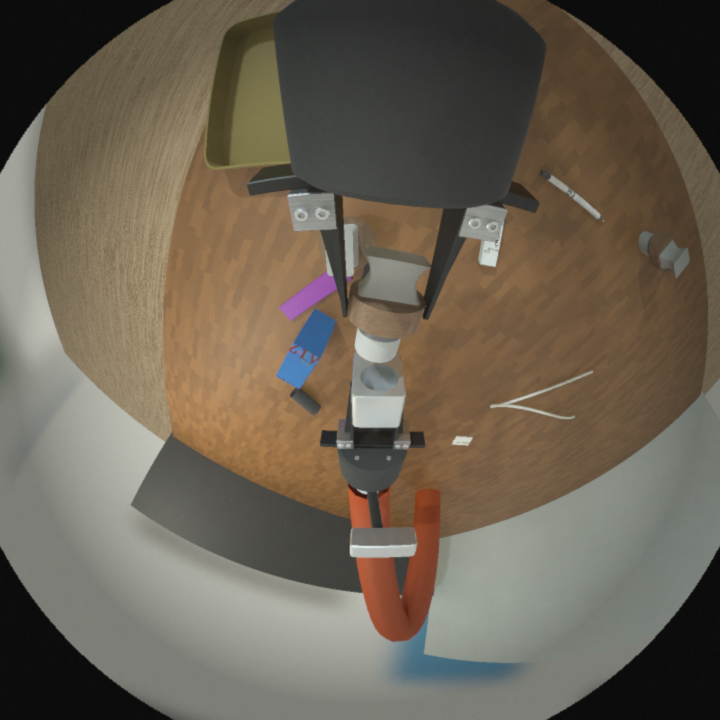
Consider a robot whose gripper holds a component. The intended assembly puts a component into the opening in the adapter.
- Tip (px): (375, 349)
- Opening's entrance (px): (379, 376)
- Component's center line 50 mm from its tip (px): (390, 285)
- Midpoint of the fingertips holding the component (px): (385, 313)
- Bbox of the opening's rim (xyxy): [360, 364, 398, 391]
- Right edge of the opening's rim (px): (398, 378)
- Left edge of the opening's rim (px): (360, 375)
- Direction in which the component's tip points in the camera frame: [-0.15, 0.74, 0.66]
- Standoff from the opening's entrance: 29.8 mm
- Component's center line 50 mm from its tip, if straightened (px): (378, 283)
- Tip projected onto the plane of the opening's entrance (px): (373, 378)
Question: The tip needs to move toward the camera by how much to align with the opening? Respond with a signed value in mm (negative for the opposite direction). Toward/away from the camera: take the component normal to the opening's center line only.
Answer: -2.5
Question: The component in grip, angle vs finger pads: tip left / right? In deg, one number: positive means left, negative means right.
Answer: 8
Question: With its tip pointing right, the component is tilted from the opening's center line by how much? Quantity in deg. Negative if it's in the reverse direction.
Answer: -8
